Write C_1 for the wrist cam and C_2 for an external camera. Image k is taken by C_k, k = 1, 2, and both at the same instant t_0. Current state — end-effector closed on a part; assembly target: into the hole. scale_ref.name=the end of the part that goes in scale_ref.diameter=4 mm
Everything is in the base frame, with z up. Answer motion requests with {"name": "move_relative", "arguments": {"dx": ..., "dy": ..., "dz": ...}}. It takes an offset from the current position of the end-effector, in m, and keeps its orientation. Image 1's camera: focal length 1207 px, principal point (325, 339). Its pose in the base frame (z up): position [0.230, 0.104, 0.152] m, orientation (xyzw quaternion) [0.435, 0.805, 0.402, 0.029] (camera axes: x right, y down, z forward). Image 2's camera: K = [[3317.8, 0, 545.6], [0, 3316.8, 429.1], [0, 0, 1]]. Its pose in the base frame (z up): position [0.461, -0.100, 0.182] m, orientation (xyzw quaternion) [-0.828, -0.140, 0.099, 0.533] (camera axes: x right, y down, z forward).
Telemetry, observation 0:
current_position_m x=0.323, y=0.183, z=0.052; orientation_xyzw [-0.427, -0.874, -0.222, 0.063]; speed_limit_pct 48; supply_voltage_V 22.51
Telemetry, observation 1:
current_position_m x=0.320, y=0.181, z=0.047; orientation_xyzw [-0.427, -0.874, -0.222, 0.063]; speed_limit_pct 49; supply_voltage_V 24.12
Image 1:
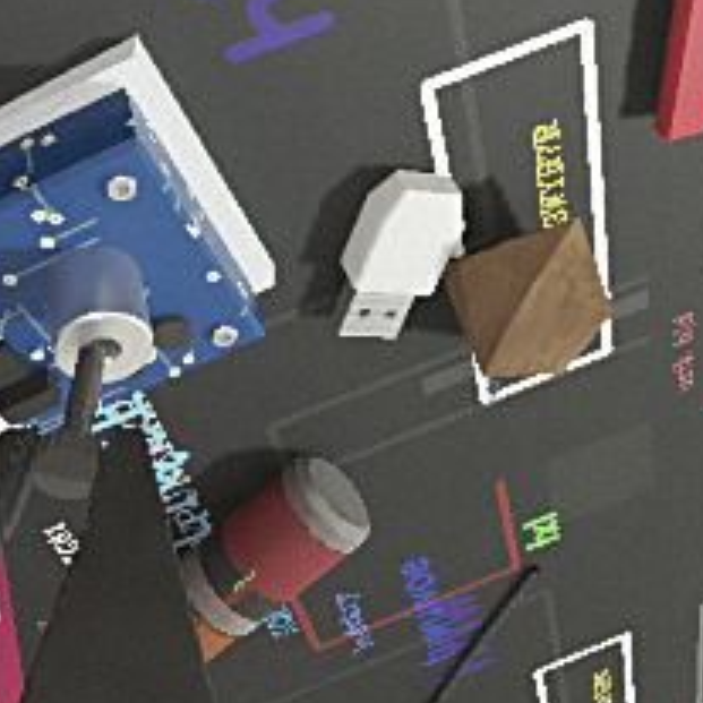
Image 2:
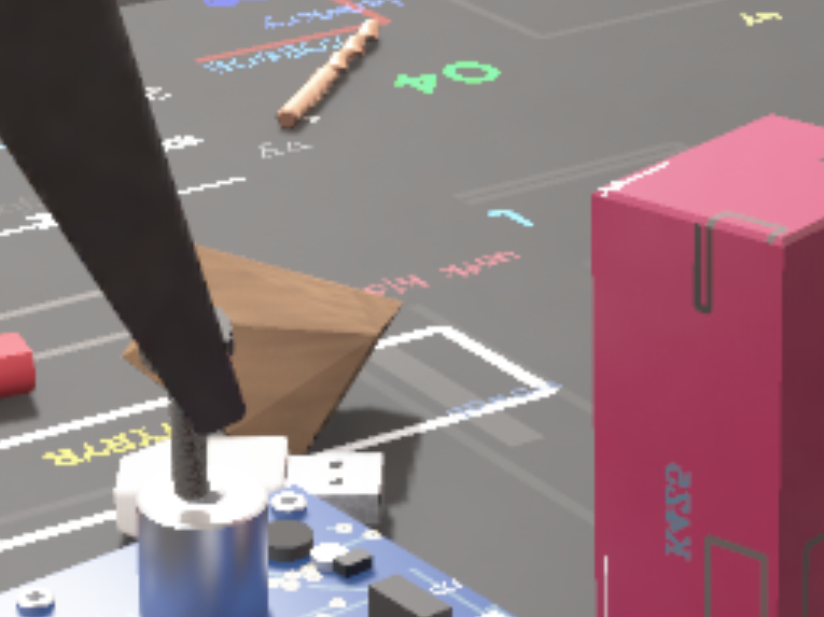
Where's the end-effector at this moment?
x=0.320, y=0.181, z=0.047
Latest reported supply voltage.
24.12 V
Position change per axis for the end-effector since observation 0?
x=-0.003, y=-0.002, z=-0.005
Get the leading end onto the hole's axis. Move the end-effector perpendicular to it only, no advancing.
{"name": "move_relative", "arguments": {"dx": 0.000, "dy": 0.002, "dz": 0.000}}
